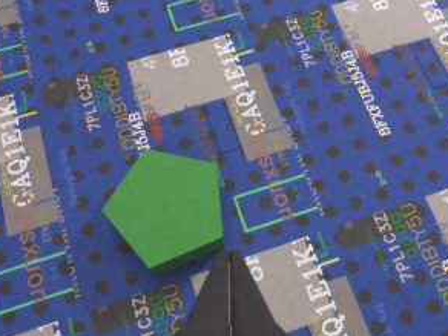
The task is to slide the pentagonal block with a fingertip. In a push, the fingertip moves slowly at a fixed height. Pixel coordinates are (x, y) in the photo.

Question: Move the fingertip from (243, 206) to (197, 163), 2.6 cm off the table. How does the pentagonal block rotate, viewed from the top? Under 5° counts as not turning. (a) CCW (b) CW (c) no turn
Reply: a
